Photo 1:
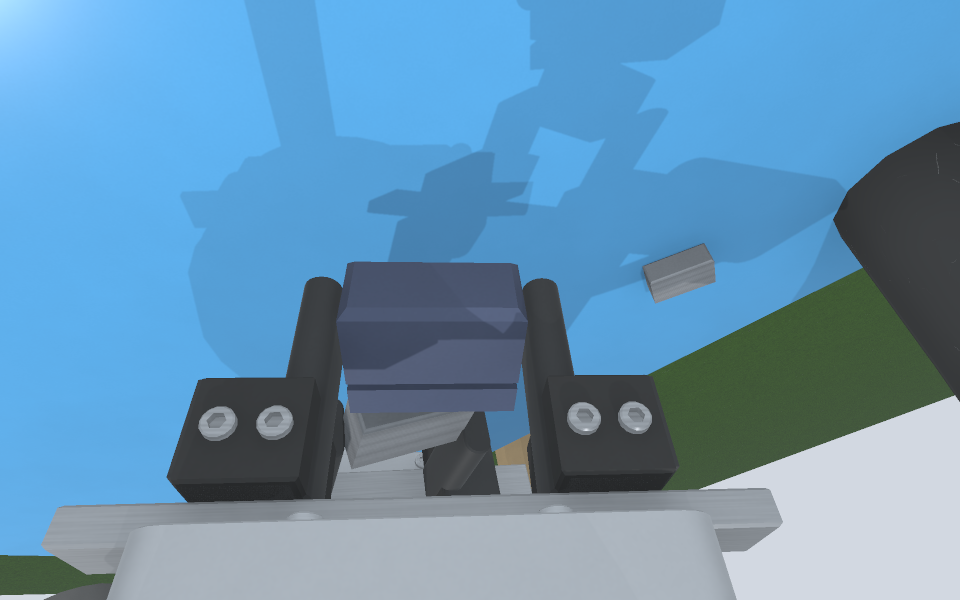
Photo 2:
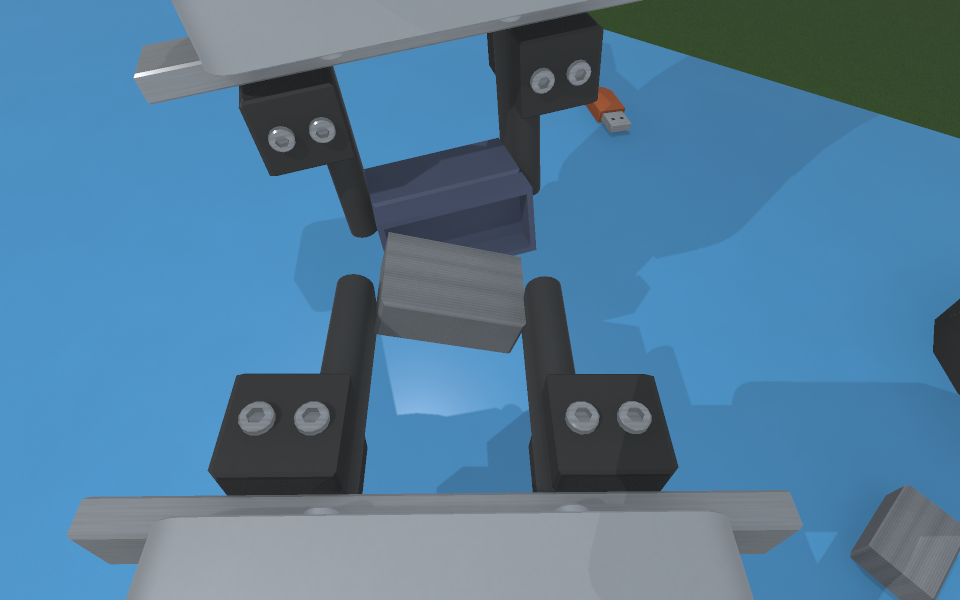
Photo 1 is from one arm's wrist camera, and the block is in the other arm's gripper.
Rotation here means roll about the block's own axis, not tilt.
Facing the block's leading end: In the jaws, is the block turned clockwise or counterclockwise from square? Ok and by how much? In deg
counterclockwise, 14°

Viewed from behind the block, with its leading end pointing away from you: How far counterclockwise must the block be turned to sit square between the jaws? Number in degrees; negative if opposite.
14

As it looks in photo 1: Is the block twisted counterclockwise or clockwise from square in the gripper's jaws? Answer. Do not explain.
counterclockwise
